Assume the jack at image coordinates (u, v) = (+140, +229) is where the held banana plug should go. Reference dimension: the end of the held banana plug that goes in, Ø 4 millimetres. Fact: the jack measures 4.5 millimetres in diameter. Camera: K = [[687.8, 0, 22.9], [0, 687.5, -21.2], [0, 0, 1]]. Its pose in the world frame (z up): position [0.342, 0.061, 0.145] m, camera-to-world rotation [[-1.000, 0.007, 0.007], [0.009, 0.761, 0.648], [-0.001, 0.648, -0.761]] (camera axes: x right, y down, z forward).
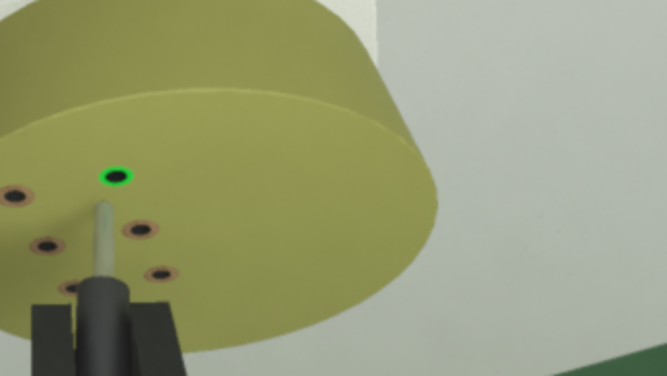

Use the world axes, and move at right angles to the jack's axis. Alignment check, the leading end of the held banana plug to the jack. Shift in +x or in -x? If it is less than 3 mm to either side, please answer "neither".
-x
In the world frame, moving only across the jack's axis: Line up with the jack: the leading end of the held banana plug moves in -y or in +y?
+y
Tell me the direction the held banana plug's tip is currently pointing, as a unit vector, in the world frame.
[-0.10, 0.05, -0.99]
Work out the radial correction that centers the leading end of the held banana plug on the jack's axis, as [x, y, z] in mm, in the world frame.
[-8.6, 10.3, 0.0]
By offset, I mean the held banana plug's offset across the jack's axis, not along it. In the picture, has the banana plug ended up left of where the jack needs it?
Yes
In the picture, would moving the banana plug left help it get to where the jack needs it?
No
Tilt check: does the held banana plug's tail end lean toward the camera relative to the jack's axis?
Yes
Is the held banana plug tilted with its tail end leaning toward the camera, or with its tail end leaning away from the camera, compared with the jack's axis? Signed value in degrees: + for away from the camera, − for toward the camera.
-4
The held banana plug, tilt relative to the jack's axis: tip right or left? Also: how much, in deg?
Right, 5 degrees
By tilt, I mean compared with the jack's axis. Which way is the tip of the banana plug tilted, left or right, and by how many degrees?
Right, 5 degrees
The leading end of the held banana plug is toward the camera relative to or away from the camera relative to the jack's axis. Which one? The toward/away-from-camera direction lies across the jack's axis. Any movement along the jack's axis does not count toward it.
Toward
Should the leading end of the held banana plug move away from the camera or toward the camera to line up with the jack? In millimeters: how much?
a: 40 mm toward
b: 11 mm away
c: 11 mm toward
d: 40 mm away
b
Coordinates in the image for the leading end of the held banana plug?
(103, 204)
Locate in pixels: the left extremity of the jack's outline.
(130, 230)
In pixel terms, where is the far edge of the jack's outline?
(141, 235)
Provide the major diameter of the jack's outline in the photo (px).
21 px
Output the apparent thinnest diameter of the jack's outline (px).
11 px
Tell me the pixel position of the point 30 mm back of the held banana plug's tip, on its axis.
(102, 357)
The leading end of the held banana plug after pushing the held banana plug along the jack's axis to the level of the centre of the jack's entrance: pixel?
(103, 203)
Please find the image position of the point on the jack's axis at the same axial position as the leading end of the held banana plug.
(140, 231)
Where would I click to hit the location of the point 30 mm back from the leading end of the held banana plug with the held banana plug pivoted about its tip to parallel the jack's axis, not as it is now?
(119, 362)
